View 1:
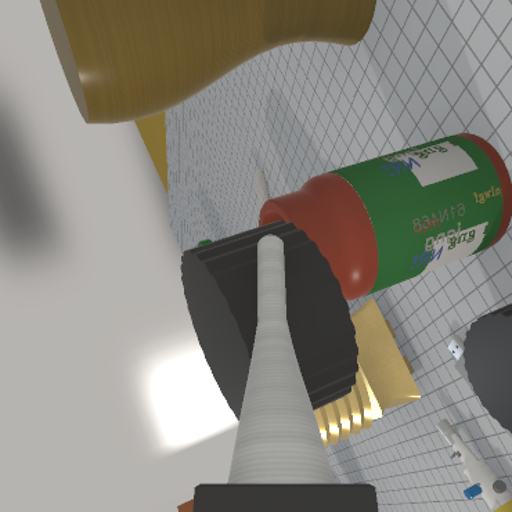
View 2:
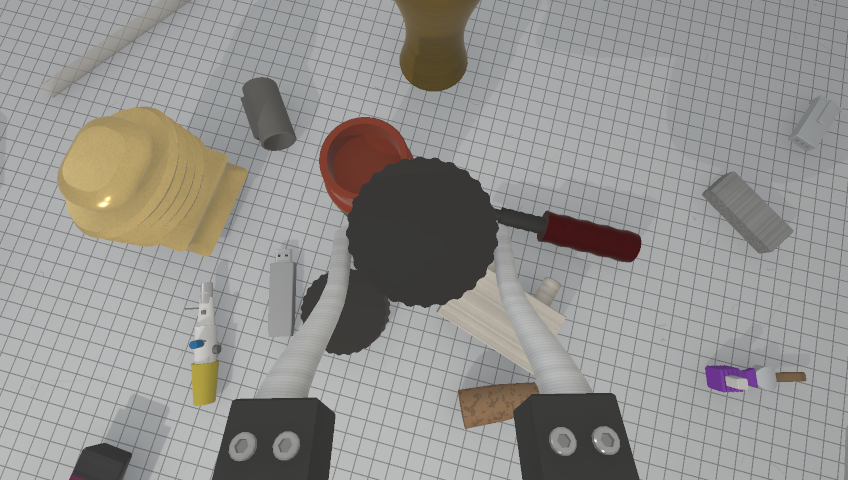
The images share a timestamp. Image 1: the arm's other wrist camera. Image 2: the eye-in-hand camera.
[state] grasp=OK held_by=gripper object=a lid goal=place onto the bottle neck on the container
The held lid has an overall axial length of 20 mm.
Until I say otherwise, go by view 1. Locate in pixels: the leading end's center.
(304, 311)

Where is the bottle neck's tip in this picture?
(282, 256)

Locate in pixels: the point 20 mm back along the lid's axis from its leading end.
(218, 344)

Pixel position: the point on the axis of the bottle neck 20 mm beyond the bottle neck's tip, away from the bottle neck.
(217, 279)

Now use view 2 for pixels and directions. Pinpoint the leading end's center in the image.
(421, 240)

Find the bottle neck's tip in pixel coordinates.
(363, 158)

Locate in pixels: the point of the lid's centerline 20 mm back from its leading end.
(422, 230)

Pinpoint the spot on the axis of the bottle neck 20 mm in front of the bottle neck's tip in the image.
(353, 134)

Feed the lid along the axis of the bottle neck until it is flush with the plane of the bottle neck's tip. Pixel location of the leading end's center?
(421, 245)

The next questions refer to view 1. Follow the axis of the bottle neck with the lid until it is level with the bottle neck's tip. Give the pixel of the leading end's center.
(354, 292)

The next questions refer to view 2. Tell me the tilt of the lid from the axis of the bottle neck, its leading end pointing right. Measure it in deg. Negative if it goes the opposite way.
-1

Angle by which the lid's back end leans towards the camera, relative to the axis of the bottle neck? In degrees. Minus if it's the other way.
+2

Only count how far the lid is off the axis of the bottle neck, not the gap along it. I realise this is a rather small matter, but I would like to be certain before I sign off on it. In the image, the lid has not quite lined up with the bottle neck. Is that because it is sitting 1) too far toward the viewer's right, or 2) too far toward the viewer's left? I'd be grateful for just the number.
1

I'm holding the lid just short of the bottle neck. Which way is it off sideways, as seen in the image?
Right.

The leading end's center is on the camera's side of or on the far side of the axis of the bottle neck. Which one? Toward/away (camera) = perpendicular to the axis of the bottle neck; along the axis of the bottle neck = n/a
Camera's side

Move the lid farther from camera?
Yes
